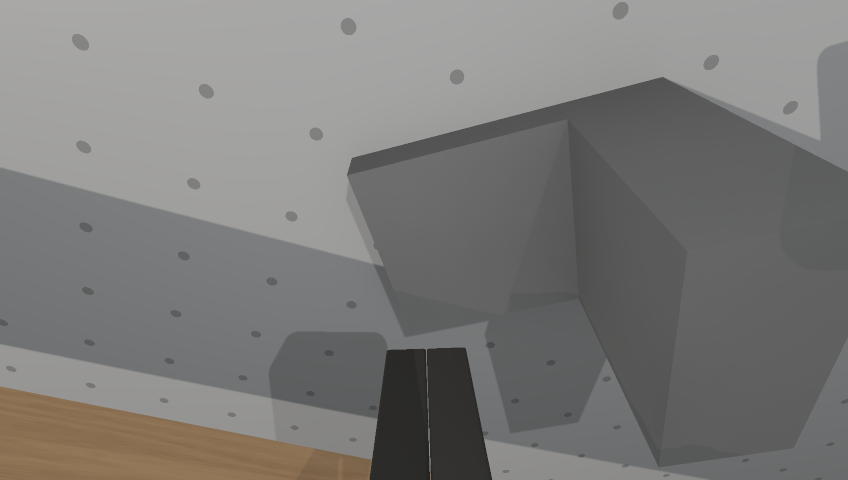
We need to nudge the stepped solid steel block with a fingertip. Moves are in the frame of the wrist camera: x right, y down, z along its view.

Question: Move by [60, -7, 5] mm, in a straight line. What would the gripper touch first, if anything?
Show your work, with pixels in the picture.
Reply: Path of the gripper's tip: [427, 373] to [669, 337]
Height above the table: 43 mm to 36 mm
After 34 mm, a finger hits the stepped solid steel block at [665, 419].
Answer: The stepped solid steel block
